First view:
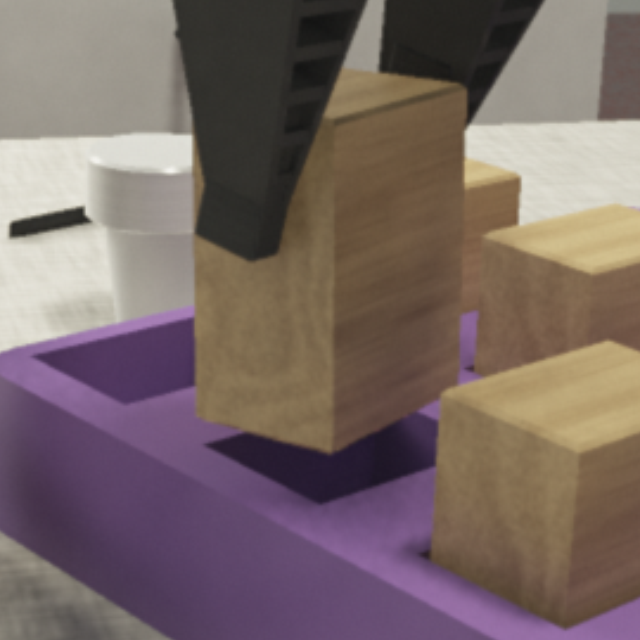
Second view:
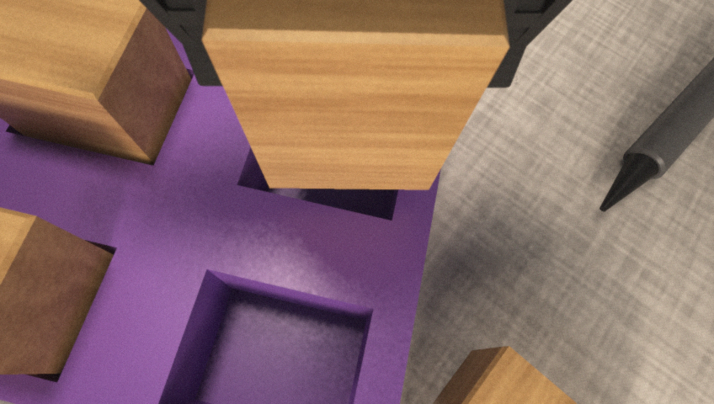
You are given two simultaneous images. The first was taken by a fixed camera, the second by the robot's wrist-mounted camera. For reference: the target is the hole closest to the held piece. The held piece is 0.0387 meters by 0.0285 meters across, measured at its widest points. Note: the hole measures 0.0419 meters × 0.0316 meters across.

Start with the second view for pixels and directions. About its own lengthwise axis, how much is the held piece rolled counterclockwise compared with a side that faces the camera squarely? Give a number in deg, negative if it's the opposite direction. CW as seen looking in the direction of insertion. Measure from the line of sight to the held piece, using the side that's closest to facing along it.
2
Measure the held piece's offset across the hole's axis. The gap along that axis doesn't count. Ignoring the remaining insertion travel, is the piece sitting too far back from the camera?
No.
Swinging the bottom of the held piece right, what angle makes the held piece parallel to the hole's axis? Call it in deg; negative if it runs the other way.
-1
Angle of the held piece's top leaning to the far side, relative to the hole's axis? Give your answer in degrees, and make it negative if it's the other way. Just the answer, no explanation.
-3
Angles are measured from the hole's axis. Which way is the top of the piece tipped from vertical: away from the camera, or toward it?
toward
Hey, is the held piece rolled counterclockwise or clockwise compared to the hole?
Counterclockwise
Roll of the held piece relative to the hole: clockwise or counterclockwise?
Counterclockwise
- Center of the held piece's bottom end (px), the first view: (330,407)
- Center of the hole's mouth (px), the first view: (350,445)
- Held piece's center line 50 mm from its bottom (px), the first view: (332,124)
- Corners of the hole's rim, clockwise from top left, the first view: (202,444), (376,393), (496,446), (320,505)
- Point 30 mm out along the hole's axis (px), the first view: (357,285)
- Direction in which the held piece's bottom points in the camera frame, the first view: [-0.01, 0.95, 0.30]
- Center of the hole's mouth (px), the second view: (328,150)
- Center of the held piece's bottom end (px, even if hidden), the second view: (349,137)
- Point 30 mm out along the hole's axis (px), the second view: (326,84)
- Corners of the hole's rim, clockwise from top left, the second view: (272,87), (413,118), (392,220), (236,185)
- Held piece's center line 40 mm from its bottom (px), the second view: (354,30)
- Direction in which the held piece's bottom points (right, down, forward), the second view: [-0.03, 0.31, 0.95]
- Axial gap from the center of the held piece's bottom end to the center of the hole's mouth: 0.9 cm
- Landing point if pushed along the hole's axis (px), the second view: (349,153)
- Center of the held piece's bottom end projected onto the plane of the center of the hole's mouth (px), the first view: (328,453)
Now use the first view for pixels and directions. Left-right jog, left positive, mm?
-4 mm
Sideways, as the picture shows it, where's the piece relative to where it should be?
Too far left
